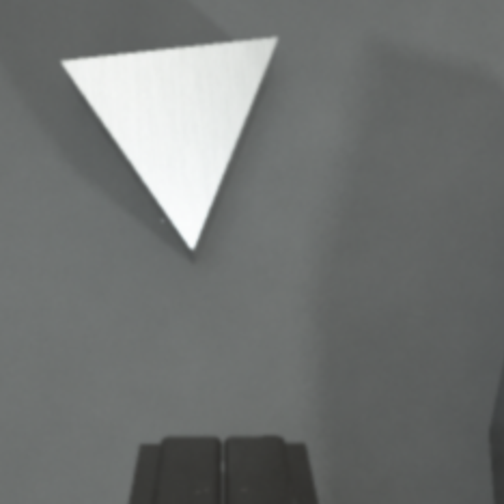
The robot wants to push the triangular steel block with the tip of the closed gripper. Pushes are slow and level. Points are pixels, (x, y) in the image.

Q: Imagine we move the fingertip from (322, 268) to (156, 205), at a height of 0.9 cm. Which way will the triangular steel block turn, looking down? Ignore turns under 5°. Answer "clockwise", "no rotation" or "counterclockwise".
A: clockwise
